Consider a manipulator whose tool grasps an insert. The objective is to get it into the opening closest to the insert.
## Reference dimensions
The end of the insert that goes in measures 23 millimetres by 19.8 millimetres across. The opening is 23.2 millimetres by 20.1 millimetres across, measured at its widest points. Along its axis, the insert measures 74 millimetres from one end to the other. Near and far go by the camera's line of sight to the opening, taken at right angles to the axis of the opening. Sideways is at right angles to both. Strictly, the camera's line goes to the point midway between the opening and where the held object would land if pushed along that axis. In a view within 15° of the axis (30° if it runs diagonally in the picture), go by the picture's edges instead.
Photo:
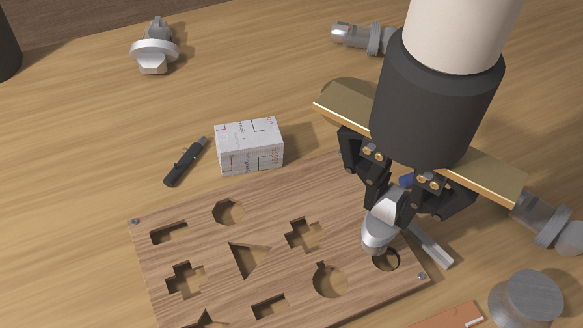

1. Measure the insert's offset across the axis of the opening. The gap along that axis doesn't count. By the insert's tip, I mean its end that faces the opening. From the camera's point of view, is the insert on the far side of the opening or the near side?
The far side

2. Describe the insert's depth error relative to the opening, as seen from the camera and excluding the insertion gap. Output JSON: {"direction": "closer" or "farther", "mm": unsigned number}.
{"direction": "farther", "mm": 4.2}

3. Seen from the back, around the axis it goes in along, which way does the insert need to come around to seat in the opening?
Clockwise

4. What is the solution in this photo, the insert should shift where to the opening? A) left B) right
B

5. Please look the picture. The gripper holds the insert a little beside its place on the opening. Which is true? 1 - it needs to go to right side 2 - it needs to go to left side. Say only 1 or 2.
1
